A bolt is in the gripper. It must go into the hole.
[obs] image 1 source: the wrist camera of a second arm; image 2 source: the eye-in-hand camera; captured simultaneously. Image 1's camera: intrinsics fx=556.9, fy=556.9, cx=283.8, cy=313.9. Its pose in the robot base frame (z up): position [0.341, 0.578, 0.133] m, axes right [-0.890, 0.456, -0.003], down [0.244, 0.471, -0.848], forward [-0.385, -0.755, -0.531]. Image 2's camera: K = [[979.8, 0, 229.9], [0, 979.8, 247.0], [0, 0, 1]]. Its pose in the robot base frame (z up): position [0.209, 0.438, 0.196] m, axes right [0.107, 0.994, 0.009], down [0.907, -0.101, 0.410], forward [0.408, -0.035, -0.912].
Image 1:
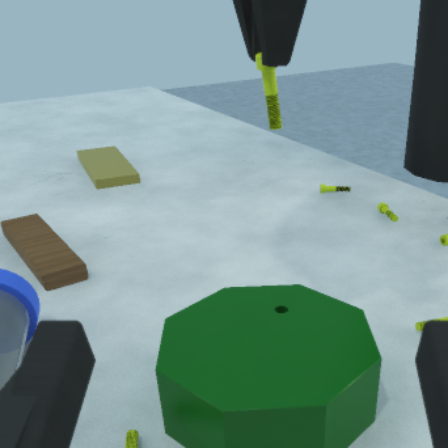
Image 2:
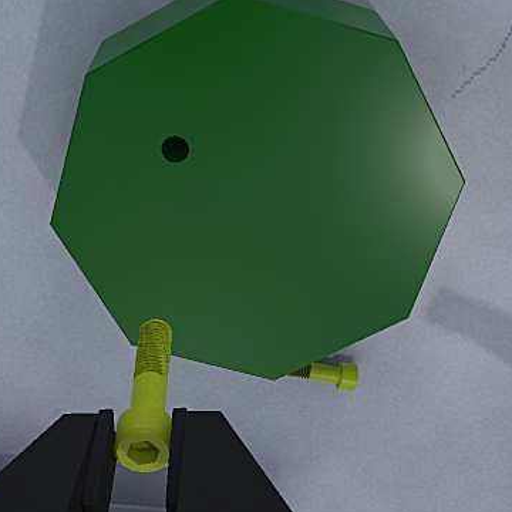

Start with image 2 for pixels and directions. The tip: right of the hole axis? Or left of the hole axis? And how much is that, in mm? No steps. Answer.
right, 0.5 mm
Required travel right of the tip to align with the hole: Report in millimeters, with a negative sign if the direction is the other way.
-0.5
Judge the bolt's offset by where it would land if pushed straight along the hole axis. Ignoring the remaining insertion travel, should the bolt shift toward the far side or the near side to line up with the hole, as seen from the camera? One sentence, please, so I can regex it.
It should shift toward the near side.
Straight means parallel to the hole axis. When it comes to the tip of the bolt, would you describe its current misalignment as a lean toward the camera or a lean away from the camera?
Toward
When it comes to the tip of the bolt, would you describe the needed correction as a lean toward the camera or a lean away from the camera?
Away
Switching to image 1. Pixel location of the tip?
(275, 128)
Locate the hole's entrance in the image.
(281, 309)
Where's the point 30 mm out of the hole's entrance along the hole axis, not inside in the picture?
(280, 233)
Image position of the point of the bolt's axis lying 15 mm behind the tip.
(268, 75)
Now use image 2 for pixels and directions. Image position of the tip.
(155, 331)
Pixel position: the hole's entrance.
(175, 149)
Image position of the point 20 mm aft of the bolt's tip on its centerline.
(143, 447)
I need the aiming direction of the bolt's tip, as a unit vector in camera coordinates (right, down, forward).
[0.00, -0.53, 0.85]
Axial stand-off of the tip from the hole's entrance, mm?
64.6 mm
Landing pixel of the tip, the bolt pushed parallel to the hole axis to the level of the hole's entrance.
(177, 157)
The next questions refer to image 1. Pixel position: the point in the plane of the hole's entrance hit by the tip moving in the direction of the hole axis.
(277, 310)
